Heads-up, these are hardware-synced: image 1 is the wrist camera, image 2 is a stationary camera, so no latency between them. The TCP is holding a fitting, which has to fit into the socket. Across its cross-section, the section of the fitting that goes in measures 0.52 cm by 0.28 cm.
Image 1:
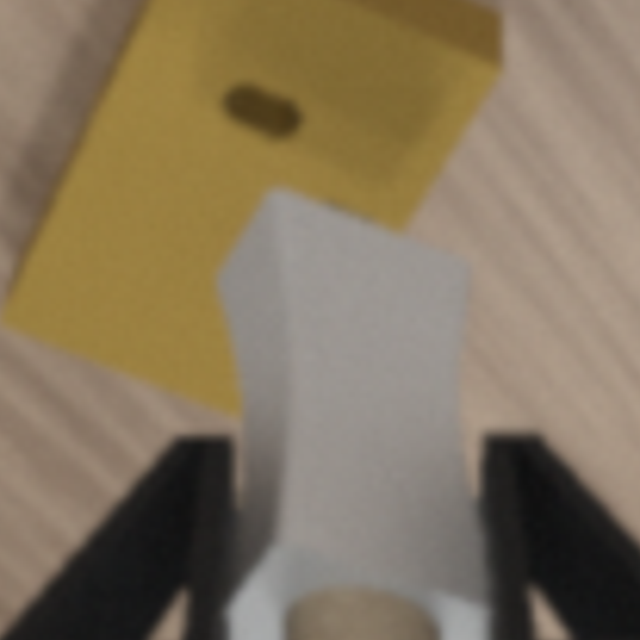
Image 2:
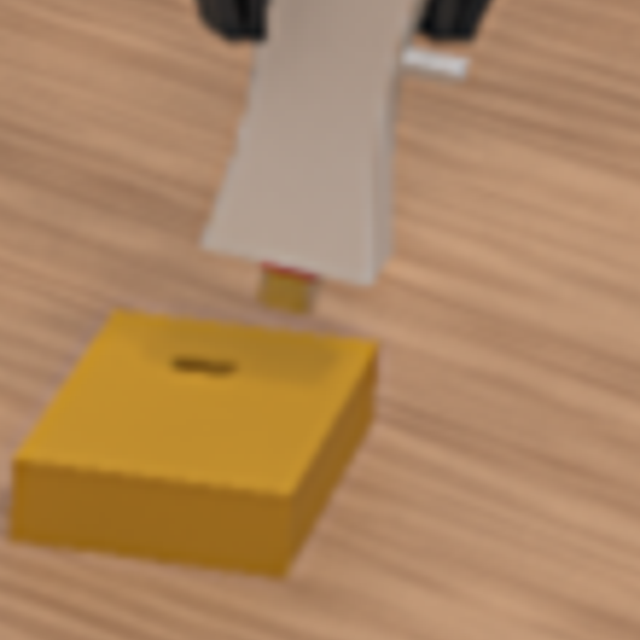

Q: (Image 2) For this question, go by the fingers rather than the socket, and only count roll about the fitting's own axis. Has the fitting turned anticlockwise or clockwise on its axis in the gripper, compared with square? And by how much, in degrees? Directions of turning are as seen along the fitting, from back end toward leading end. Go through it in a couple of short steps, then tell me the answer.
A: Across its leading end, its midline runs from (257, 298) to (316, 311)
Square in the fingers, that would run from (257, 304) to (316, 306)
So it's rolled about 28° clockwise
=> 28 degrees clockwise

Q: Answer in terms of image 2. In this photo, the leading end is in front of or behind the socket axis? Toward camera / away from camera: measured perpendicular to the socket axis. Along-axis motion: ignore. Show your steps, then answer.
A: Image 2: leading end at (286, 305), socket at (202, 364)
Image 1: leading end at (341, 223), socket at (262, 113)
Let g be the gap along the axis, d the offset away from image 2's camera, and s the offset to the right in image 2
s ≈ 6.7 mm
In image 2 it looks 5.5 mm out along the axis: 0.93 g + 0.37 d = 5.5
In image 1 it looks 6.5 mm out along the axis: 0.54 g - 0.84 d + 0.08 s = 6.5
Solving: g = 7.0 mm, d = -2.6 mm
=> in front

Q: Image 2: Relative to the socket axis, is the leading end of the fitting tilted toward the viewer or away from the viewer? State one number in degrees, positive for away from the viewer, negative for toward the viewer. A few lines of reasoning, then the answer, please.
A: Leading end at (286, 305)
20 mm back along its center line: (324, 91)
If it were straight, that would be at (301, 86)
The difference has a component of 3.4 px toward the viewer
At about 3.88 px/mm, that's 3.4 / 3.88 = 0.9 mm
Its back end leans asin(0.9 / 20) = 3° that way, so its leading end points away from the viewer
=> 3

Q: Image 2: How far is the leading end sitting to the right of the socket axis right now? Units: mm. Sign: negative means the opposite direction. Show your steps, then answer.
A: Leading end at (286, 305), socket at (202, 364)
Gap along the axis ≈ 7.0 mm
Pushed straight in, it lands at (281, 380)
Its miss has a component of 79.5 px to the right
Scale that way ≈ 11.8 px/mm
Offset = 79.5 / 11.8 = 6.7 mm
=> 6.7

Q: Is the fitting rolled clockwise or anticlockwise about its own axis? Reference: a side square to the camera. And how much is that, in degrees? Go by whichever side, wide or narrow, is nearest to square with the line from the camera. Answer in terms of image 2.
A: Unclear from this view: somewhere between 17 degrees clockwise and 27 degrees anticlockwise. I'd look again from closer, or from another side.

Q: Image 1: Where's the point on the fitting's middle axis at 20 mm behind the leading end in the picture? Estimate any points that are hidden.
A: (352, 430)

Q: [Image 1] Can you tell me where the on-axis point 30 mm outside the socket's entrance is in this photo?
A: (219, 389)

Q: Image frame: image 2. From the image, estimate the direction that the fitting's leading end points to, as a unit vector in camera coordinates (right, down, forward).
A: [-0.04, 0.89, 0.46]

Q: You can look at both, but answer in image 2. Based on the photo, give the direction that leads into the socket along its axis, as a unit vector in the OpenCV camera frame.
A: [0.04, 0.91, 0.40]

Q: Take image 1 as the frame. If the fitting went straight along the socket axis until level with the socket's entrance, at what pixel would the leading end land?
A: (347, 166)
